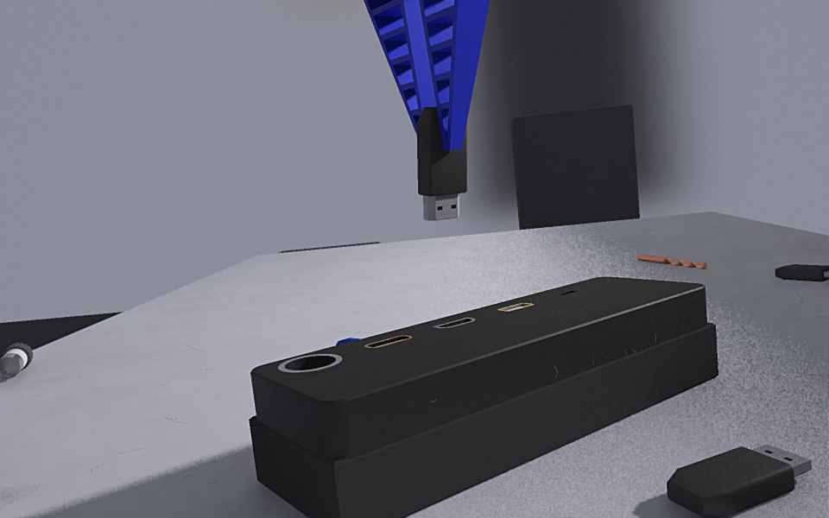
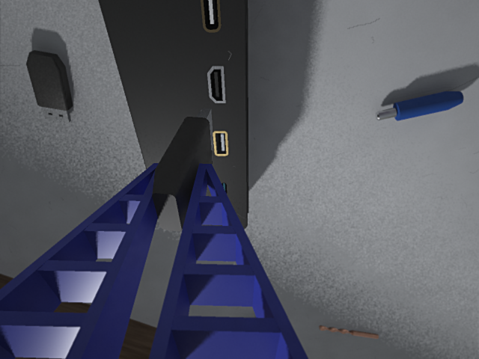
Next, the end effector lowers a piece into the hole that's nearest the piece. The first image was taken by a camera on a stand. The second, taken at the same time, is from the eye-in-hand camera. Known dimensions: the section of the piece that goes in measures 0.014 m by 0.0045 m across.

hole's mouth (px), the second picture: (216, 85)
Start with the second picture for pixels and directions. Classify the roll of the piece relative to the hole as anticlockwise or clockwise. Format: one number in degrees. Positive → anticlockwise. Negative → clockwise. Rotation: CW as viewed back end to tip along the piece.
-2
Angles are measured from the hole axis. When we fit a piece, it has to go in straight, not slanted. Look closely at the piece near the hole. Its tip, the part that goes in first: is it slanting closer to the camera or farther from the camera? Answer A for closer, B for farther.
A
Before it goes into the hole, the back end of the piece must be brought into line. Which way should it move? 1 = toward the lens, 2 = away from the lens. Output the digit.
1
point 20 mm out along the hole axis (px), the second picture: (212, 105)
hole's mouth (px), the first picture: (456, 323)
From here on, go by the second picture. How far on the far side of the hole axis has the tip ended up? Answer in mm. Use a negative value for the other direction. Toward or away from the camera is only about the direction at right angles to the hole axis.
-1.2
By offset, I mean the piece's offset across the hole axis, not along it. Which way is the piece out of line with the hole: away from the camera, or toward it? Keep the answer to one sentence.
It is out of line toward the camera.
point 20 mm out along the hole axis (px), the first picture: (451, 269)
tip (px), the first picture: (443, 218)
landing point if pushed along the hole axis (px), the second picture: (216, 82)
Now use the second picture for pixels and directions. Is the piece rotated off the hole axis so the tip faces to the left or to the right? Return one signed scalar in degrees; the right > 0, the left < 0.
6
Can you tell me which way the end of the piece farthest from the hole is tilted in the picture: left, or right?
Left
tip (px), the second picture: (206, 127)
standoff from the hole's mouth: 38.7 mm
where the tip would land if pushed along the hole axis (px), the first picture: (453, 324)
